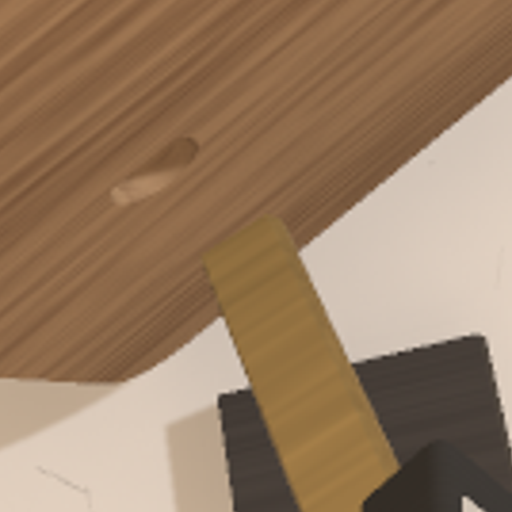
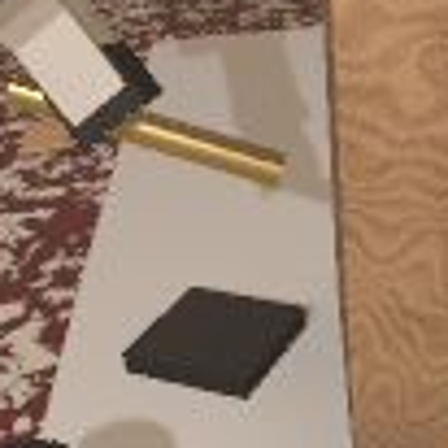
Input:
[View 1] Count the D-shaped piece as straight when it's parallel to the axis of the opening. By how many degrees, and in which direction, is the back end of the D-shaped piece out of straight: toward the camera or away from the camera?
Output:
19°, toward the camera

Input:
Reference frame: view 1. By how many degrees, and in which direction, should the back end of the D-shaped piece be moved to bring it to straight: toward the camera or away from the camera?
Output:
19°, away from the camera

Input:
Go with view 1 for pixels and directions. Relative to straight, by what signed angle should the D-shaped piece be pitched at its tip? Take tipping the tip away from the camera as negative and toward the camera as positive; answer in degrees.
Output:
+19°

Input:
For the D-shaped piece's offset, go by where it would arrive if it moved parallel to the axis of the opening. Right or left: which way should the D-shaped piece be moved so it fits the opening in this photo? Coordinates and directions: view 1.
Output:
left

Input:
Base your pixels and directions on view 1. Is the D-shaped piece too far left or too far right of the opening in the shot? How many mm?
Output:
Right, 2.8 mm

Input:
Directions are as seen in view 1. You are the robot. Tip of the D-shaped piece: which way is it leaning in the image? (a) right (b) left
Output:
a
